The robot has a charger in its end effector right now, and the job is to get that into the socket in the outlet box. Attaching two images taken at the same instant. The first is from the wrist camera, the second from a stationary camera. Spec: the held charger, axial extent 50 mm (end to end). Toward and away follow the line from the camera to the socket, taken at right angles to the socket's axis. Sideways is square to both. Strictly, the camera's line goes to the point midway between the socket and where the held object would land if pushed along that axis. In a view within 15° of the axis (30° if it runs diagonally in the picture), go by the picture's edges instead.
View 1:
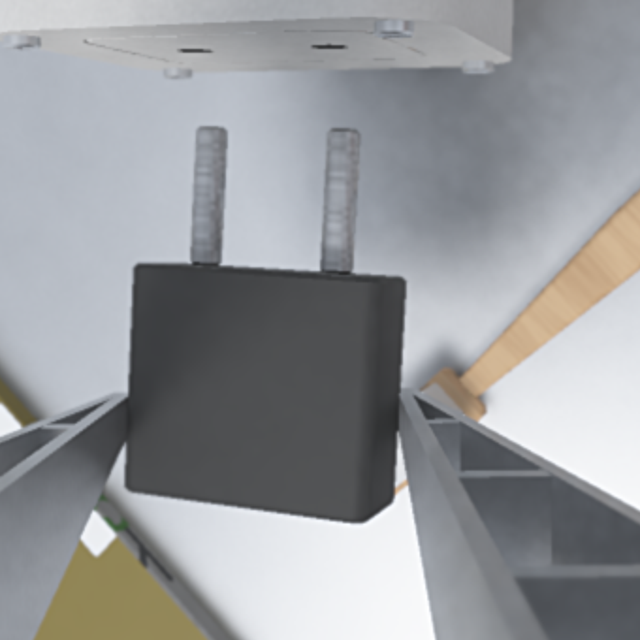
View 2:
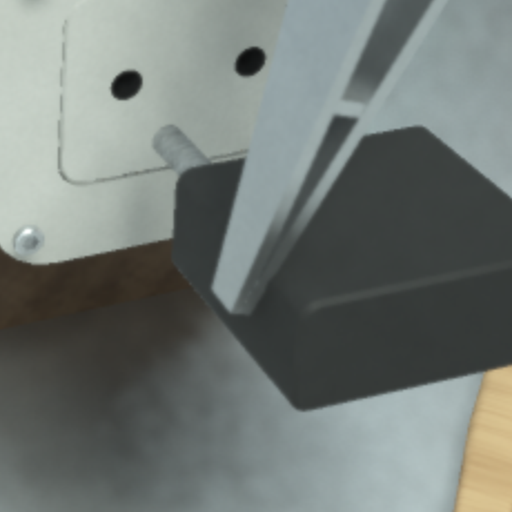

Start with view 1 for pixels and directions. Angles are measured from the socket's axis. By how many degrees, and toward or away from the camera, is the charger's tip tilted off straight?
3 degrees, away from the camera.

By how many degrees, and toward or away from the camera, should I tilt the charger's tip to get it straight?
3 degrees, toward the camera.

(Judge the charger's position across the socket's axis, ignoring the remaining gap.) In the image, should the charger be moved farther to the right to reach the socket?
No

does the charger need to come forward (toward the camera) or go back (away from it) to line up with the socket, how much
forward, 2.2 mm

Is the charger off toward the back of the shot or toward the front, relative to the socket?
Toward the back

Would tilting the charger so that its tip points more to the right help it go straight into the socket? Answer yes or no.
no

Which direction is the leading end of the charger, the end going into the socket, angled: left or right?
right
